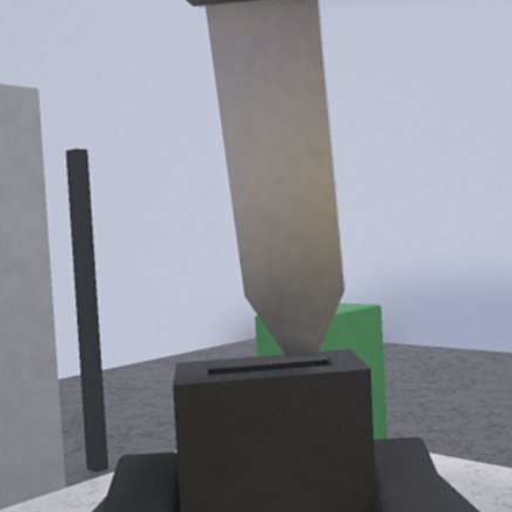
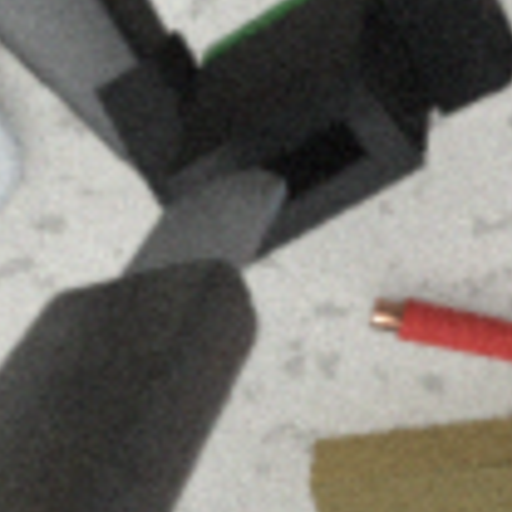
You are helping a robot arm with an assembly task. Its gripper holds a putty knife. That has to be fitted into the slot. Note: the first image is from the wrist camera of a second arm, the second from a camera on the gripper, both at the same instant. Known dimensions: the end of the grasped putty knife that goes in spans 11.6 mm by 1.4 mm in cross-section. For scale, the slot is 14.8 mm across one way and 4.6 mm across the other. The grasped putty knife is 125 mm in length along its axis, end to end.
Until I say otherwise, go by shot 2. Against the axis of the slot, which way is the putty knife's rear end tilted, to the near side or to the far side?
near side
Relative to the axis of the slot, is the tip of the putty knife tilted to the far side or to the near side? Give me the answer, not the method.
far side
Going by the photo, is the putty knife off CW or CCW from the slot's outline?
It's off 17° CW.
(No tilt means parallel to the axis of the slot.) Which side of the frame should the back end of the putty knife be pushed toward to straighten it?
Right
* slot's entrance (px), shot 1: [269, 365]
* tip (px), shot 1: [302, 355]
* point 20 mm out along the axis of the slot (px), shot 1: [260, 200]
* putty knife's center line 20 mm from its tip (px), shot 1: [283, 189]
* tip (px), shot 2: [241, 175]
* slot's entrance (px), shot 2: [293, 174]
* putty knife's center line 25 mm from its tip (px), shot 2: [190, 258]
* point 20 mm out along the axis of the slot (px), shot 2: [269, 285]
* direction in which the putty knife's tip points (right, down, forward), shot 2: [0.18, -0.47, 0.86]
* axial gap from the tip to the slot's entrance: 2 mm
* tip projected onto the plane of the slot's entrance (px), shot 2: [243, 167]
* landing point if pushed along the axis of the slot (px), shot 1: [302, 368]
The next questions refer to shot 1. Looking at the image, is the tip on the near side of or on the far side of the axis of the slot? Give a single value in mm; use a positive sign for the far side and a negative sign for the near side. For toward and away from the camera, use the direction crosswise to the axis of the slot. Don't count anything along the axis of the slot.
-3
